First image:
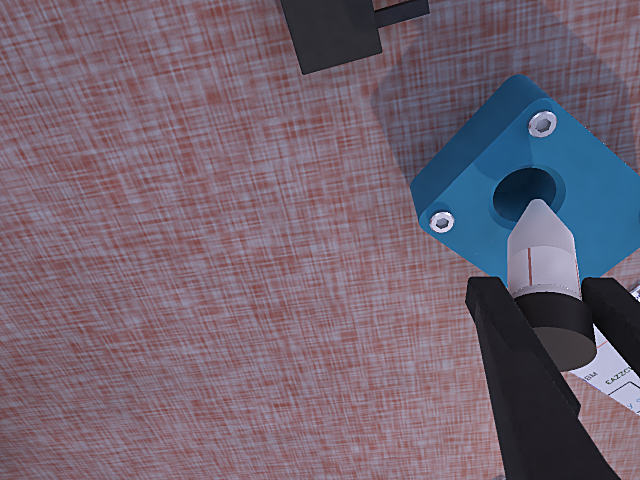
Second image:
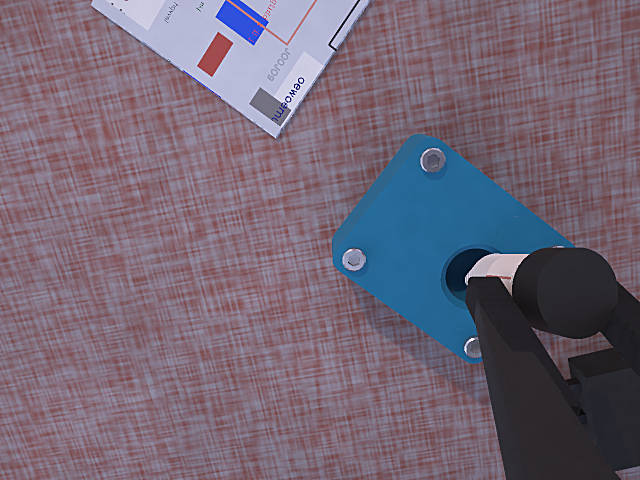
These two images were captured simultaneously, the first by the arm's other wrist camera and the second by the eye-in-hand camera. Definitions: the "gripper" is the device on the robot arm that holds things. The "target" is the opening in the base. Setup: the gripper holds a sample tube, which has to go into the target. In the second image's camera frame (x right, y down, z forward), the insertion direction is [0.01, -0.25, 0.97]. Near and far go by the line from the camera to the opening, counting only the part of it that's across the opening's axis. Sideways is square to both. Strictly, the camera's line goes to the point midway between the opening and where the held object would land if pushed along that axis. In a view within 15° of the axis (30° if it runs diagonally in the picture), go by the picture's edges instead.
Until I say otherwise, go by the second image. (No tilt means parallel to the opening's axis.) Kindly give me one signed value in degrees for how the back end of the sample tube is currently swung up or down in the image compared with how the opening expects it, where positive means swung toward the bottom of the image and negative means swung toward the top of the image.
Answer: -15°

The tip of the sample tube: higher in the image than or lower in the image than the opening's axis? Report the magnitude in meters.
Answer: 0.000 m

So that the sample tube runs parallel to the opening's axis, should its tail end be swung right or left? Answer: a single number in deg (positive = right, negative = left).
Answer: -11
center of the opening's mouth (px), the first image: [526, 198]
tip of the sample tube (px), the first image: [537, 204]
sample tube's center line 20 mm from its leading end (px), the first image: [541, 263]
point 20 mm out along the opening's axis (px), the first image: [553, 240]
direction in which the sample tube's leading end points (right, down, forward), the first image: [0.22, -0.74, 0.63]
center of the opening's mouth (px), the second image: [475, 277]
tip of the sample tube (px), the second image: [470, 279]
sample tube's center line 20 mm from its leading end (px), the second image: [510, 284]
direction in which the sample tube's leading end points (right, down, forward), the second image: [-0.18, 0.02, 0.98]
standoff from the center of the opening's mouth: 0.002 m
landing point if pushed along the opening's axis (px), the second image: [468, 277]
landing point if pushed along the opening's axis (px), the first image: [534, 199]
